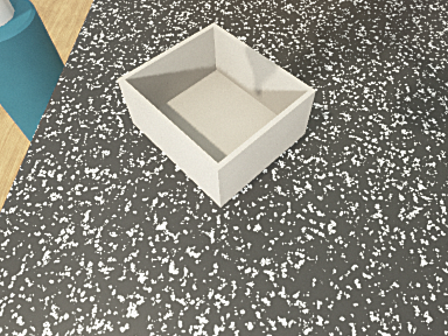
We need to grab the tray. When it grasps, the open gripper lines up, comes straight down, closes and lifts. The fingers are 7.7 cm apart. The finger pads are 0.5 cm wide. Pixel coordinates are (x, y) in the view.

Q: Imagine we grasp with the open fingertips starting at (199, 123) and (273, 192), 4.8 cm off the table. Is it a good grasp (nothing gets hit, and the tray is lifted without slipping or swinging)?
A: Yes
